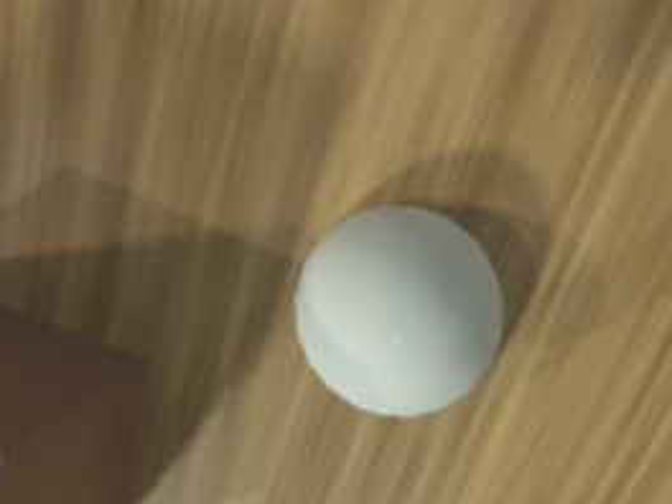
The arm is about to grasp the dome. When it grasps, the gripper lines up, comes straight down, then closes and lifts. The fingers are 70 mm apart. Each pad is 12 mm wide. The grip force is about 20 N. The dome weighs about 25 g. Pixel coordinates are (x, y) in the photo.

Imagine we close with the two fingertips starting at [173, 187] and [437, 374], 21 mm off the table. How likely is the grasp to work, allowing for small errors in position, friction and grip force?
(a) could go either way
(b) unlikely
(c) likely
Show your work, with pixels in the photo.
Way in: a finger hits the dome at [448, 364].
Answer: b
